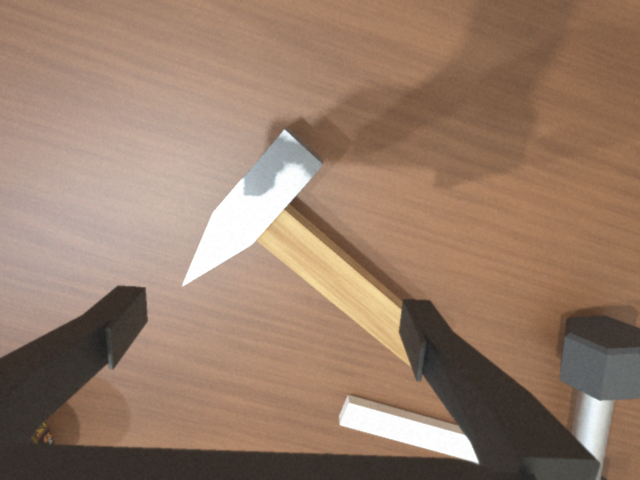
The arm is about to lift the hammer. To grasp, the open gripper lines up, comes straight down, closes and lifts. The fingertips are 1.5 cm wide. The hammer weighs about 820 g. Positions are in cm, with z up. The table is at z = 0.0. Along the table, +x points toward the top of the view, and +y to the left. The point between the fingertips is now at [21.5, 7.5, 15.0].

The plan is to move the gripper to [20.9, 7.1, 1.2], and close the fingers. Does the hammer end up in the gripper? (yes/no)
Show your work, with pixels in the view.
Open fingertips: [223, 223] and [369, 231]
Their height above the table: 1.2 cm
Way in: a finger hits the hammer at [217, 232].
Answer: no

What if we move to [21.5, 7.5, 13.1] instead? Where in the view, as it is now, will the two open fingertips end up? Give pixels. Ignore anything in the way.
[162, 284] and [392, 295]

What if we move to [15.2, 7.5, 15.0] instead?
[164, 435] and [392, 443]
